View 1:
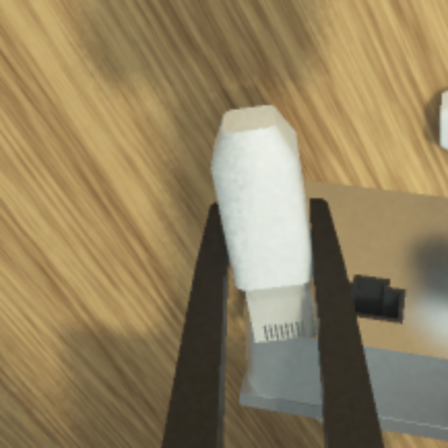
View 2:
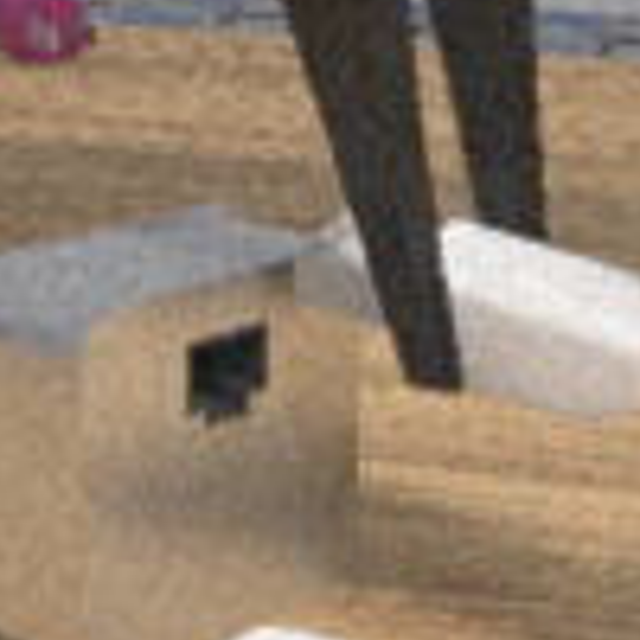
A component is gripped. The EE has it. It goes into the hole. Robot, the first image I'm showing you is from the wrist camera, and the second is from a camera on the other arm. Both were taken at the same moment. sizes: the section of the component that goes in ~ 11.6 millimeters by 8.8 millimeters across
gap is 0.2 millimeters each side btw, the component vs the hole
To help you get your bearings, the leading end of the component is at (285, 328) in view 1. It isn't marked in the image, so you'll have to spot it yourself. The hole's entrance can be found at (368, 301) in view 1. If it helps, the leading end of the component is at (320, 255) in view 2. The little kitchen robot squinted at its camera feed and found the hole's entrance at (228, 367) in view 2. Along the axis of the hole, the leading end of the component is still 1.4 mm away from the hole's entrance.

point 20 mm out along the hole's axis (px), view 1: (375, 227)
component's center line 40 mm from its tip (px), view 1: (253, 145)
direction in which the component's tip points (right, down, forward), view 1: [0.15, 0.89, 0.44]
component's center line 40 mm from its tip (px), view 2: (617, 352)
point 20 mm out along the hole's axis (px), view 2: (357, 406)
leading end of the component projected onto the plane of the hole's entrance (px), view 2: (312, 253)
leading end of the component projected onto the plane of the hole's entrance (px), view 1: (285, 332)
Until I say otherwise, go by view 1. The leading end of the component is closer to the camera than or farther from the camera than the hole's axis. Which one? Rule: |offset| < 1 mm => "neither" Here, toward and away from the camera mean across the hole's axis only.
closer
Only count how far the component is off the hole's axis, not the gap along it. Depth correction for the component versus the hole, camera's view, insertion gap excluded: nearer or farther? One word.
farther
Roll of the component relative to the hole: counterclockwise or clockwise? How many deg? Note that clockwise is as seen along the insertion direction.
counterclockwise, 12 degrees
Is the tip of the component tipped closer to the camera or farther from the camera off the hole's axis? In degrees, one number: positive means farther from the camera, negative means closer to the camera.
-8
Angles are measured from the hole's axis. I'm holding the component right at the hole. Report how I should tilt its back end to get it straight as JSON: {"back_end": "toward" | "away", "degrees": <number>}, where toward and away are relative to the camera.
{"back_end": "toward", "degrees": 8}
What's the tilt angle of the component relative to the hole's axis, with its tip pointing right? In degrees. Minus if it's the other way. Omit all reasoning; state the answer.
8
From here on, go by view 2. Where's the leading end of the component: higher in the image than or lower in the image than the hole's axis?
higher
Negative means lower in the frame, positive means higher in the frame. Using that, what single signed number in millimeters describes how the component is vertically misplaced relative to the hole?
+15.8 mm
